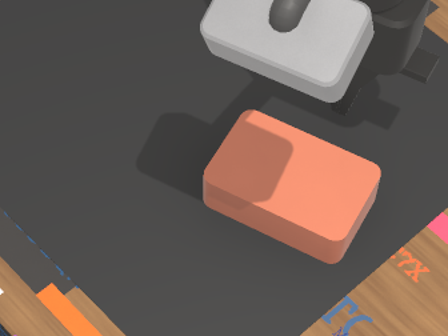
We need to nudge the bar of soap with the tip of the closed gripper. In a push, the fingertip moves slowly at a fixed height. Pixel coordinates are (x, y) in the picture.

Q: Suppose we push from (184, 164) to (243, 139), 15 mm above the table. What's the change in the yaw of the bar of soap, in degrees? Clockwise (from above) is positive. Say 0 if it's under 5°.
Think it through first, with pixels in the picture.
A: In the picture, it goes mostly right.
The center of mass is at (290, 185).
The push's line passes above the center of mass.
Pushing right, above the center of mass, turns it clockwise.
Answer: 16
